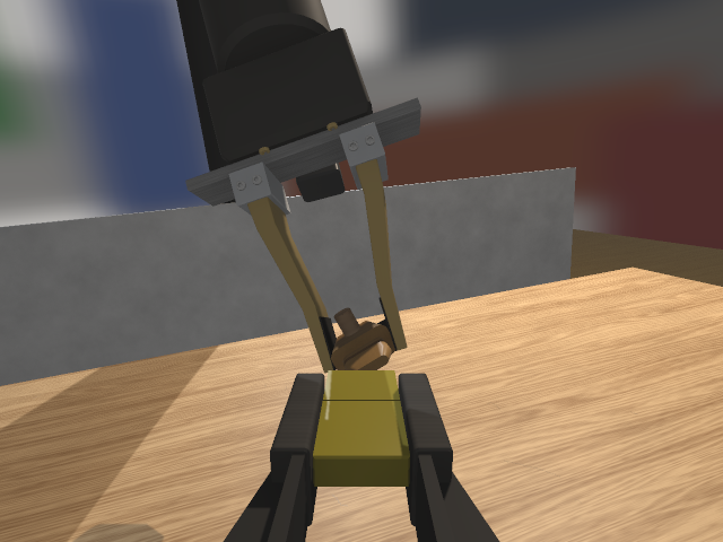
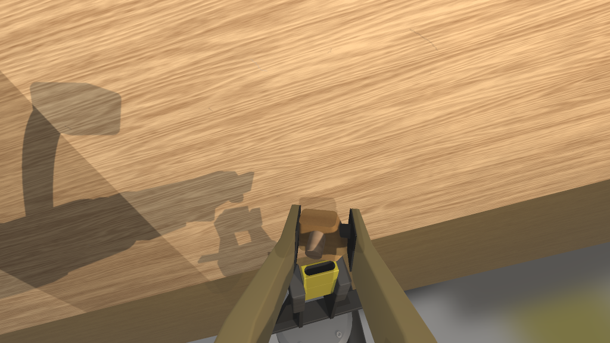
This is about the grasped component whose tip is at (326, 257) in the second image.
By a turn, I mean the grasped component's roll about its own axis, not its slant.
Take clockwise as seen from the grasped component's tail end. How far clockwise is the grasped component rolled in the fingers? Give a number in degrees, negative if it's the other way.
10
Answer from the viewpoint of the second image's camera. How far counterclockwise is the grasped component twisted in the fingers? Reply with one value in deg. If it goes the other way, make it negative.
-10
